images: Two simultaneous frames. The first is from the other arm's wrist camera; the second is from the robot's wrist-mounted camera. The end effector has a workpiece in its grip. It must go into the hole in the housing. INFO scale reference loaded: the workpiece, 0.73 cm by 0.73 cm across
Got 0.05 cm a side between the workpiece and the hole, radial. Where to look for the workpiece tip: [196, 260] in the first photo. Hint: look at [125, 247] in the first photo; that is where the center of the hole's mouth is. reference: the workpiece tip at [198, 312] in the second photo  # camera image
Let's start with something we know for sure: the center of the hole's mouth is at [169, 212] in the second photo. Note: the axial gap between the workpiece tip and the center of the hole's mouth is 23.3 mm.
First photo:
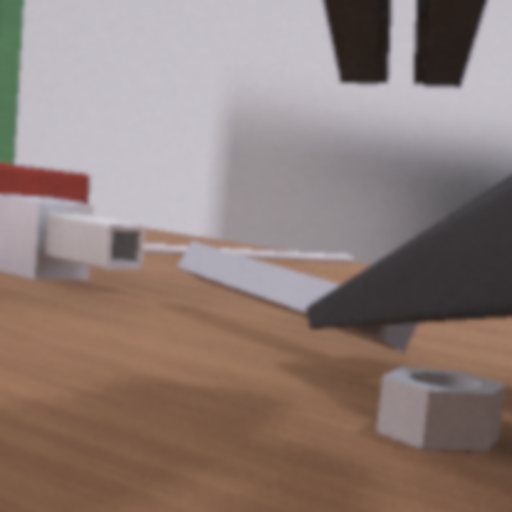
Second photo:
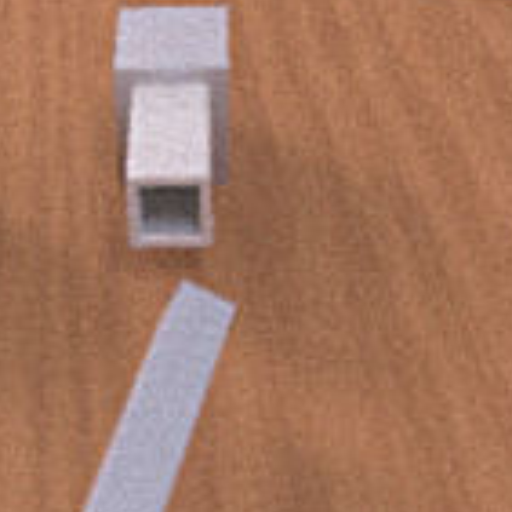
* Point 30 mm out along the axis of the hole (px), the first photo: [201, 262]
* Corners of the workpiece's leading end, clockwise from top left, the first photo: [191, 240], [214, 254], [200, 280], [177, 266]
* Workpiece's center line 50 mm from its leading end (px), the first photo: [305, 296]
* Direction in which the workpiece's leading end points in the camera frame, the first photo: [-0.59, -0.20, 0.78]
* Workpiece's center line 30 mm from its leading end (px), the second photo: [138, 470]
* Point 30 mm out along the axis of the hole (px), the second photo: [166, 341]
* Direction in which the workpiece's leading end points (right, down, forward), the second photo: [0.16, -0.67, 0.73]
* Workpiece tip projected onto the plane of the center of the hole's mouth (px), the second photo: [197, 214]
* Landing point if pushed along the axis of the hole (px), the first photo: [137, 249]
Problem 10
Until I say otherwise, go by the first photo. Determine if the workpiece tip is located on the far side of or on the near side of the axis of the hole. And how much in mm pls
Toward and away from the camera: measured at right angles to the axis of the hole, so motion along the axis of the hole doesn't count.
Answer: Far side, 4.0 mm
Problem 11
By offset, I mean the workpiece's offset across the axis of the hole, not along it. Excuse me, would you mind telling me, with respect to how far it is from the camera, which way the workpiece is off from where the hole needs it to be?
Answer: Too far from the camera
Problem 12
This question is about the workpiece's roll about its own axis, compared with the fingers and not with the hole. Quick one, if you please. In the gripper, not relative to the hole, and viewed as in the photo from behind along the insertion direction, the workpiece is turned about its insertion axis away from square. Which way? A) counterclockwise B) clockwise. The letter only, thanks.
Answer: B
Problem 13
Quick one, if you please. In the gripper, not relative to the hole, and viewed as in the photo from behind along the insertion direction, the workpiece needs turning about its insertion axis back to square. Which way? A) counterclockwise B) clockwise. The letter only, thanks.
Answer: A
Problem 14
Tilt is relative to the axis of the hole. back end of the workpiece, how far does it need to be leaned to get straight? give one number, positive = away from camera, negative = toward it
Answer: +13°
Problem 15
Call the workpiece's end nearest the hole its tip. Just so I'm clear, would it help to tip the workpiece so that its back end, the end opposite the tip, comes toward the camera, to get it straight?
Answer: No
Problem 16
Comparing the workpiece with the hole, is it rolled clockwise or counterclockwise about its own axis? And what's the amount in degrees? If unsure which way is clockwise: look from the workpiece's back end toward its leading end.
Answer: Clockwise, 26°
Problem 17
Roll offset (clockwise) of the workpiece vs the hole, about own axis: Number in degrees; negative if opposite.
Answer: 26
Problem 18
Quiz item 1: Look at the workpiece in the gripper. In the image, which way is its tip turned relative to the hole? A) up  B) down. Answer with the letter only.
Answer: A
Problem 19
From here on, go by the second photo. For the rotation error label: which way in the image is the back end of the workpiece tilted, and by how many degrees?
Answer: Left, 13°
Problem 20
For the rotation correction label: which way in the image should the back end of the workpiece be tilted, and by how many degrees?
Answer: Right, 13°
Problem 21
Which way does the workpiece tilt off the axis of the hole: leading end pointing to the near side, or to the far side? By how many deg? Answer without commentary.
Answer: Near side, 2°
